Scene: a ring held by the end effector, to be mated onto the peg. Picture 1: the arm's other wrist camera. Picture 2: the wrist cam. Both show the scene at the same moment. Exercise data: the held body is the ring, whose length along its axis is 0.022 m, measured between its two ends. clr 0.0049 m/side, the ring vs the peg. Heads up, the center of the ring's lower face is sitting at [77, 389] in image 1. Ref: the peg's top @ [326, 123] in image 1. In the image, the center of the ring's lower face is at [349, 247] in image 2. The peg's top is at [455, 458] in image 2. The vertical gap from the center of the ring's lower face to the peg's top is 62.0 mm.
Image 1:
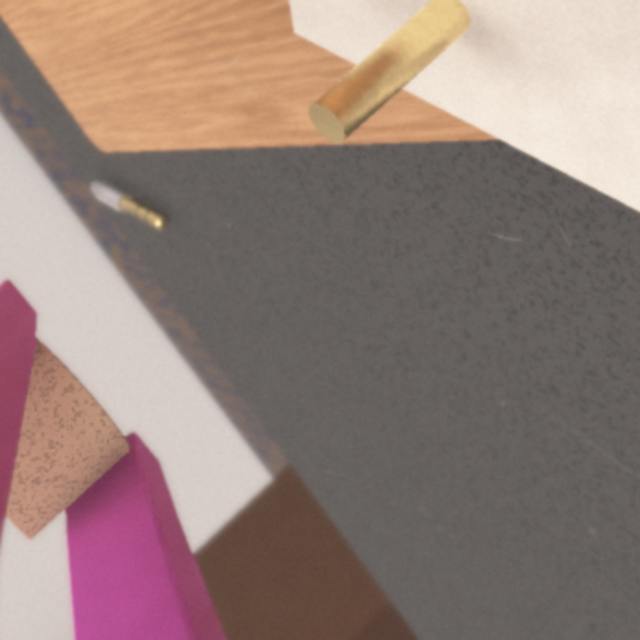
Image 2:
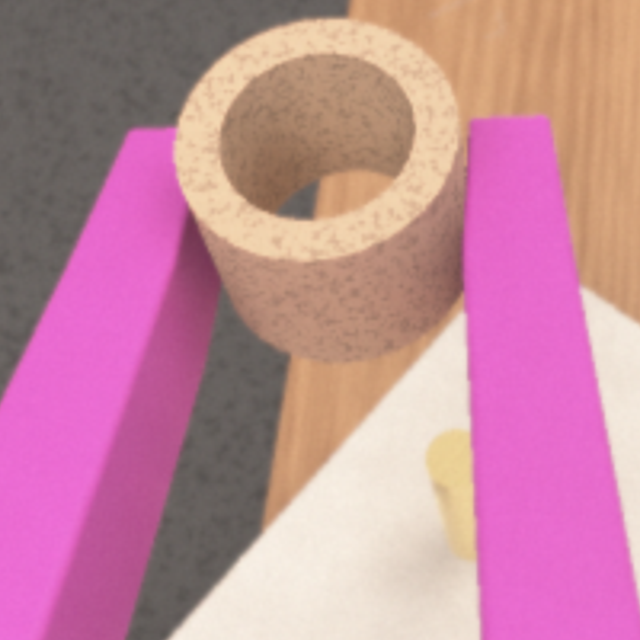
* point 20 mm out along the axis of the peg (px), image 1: [241, 198]
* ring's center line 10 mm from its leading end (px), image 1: [31, 430]
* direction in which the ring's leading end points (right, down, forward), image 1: [0.75, -0.66, 0.12]
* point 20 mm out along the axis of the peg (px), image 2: [442, 398]
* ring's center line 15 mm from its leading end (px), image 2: [327, 171]
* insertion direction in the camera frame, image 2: [0.04, 0.55, 0.83]
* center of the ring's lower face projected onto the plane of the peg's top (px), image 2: [414, 469]
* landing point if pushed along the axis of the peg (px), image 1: [348, 149]
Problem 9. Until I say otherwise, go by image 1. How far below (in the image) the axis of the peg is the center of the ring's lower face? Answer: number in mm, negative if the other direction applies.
+5.7
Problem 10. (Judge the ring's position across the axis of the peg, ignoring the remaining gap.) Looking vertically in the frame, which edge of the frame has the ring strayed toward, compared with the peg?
The bottom edge
